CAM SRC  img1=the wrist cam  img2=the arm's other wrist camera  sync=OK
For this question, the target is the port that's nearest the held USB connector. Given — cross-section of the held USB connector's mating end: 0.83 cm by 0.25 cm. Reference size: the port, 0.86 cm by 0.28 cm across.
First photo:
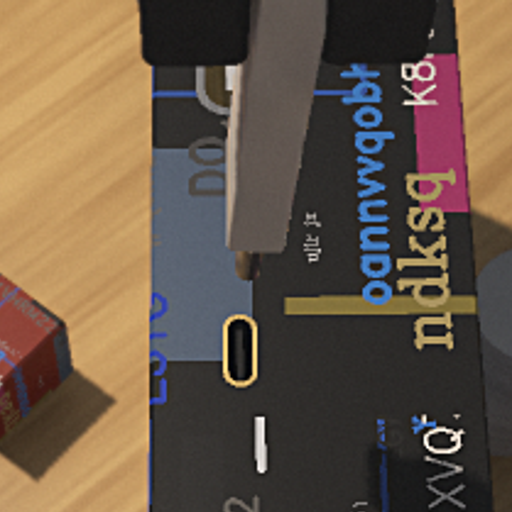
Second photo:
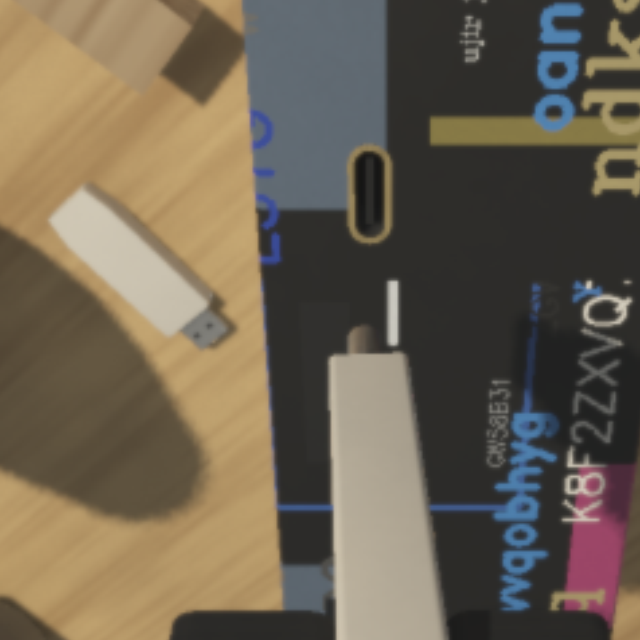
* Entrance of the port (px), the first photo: [240, 350]
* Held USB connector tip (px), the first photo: [247, 247]
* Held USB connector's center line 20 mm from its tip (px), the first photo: [268, 103]
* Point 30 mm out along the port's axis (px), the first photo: [248, 179]
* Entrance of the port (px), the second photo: [369, 195]
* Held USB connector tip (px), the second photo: [364, 371]
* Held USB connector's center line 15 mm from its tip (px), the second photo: [374, 495]
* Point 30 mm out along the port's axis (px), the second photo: [362, 364]
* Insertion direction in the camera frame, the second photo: [0.00, -0.53, 0.85]
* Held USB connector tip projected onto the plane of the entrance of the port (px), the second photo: [369, 233]
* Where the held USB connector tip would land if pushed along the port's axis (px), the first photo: [240, 379]

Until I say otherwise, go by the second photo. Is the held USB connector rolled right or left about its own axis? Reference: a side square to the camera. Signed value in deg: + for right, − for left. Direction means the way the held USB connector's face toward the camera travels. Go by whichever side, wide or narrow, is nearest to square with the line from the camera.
+3

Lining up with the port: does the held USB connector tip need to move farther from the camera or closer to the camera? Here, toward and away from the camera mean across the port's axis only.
Closer

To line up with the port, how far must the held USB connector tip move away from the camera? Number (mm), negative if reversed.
-3.9

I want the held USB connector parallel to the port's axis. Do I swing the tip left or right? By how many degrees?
4° right

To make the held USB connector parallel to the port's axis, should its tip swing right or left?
Right
